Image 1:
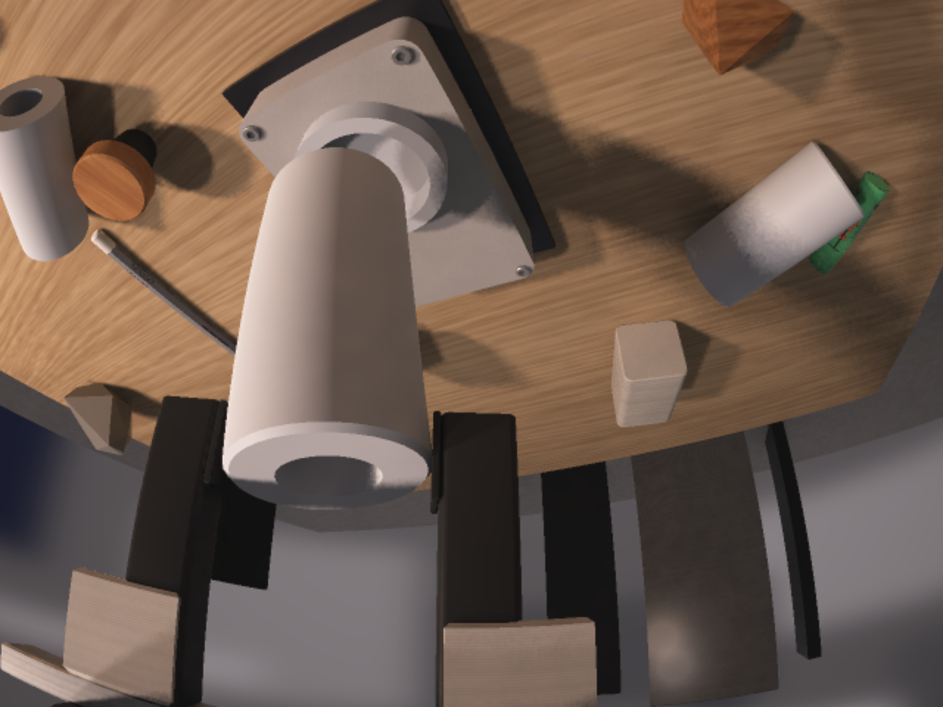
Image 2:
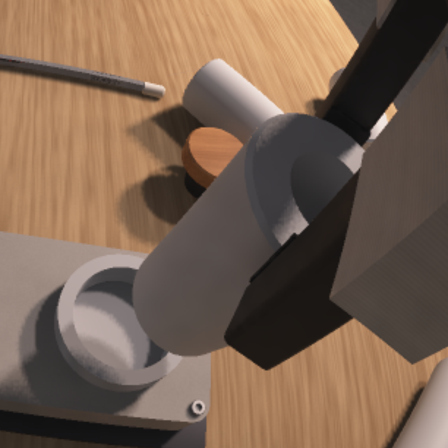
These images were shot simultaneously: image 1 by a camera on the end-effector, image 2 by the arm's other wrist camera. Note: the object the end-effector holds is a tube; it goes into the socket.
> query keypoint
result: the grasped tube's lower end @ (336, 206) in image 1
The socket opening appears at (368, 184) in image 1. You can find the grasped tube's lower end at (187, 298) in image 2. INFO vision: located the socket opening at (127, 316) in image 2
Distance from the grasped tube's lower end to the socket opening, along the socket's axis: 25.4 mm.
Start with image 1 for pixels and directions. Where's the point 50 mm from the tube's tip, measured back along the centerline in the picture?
(328, 358)
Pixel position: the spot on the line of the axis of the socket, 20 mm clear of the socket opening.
(358, 226)
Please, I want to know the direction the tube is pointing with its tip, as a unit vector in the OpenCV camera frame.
[-0.14, -0.81, 0.57]
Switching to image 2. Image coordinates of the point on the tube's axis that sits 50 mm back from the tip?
(266, 243)
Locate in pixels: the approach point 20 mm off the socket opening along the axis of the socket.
(143, 293)
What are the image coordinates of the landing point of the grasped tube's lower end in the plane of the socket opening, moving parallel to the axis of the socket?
(161, 326)
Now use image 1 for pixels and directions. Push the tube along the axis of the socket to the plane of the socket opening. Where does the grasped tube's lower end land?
(351, 152)
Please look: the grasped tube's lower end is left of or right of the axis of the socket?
left
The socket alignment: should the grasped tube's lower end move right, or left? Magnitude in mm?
right, 8 mm
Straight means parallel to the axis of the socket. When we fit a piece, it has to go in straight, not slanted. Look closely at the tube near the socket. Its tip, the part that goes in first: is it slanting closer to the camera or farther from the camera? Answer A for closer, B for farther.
B
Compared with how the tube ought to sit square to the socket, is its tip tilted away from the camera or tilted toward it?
Away from the camera
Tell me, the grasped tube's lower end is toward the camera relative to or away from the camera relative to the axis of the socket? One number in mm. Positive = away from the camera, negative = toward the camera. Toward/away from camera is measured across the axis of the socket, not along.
-11
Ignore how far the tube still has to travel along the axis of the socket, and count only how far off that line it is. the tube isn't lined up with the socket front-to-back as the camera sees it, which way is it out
forward, toward the camera
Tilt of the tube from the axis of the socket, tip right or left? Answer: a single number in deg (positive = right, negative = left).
-6
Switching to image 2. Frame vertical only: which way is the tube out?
Toward the bottom
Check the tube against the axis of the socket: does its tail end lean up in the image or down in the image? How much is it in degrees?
down, 10 degrees
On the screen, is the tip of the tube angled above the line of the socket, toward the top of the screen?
Yes
